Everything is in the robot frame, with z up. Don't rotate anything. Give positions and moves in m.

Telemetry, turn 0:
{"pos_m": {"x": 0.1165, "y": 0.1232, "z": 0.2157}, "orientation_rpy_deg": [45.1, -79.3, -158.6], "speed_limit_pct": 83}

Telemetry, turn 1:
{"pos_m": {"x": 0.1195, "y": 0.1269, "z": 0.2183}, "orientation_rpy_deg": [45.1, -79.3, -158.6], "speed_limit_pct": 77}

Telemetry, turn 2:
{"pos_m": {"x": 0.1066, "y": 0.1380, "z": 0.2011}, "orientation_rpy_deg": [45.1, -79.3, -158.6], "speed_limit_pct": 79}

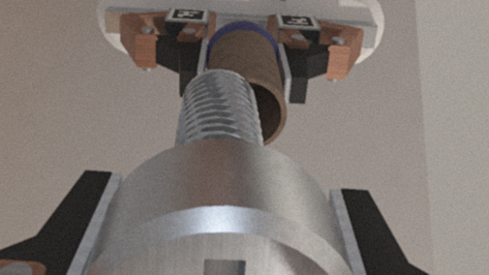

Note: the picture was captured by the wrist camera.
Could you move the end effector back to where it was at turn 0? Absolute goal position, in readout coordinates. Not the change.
{"x": 0.1165, "y": 0.1232, "z": 0.2157}
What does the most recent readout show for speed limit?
79%
